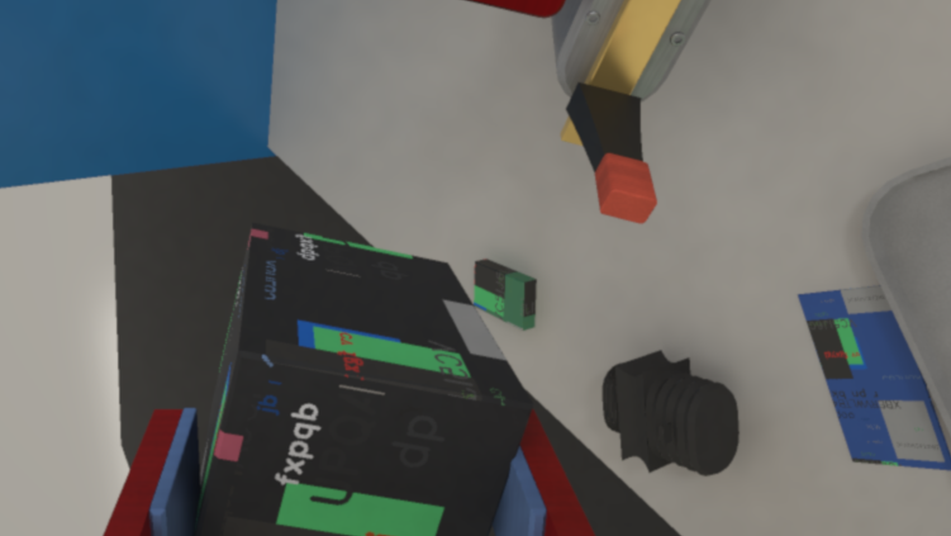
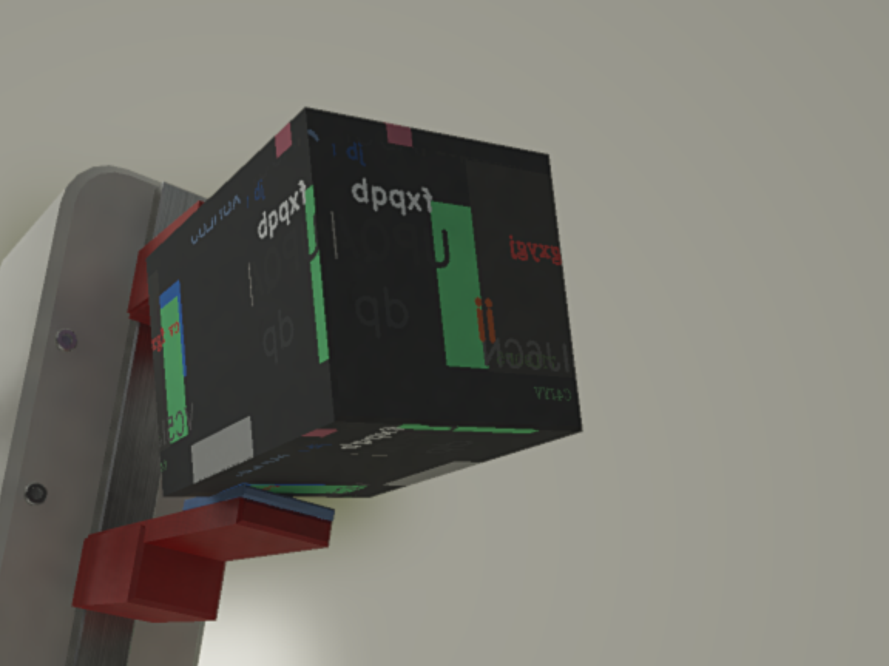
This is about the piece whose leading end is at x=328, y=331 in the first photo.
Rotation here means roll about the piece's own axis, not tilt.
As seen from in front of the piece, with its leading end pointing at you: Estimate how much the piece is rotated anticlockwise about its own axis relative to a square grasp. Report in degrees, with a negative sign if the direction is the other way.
13.5

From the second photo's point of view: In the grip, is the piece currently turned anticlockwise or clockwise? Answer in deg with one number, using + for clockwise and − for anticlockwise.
-13.5

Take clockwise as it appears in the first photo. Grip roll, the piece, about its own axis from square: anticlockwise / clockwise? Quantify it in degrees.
Clockwise, 13.5°
